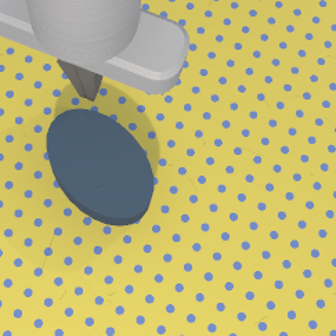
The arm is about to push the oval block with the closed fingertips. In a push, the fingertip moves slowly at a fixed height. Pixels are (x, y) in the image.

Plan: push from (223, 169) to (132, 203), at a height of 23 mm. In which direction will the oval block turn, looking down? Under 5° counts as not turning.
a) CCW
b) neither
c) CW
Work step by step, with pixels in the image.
In the image, it goes mostly left.
The center of mass is at (99, 168).
The push's line passes below the center of mass.
Pushing left, below the center of mass, turns it clockwise.
Answer: c
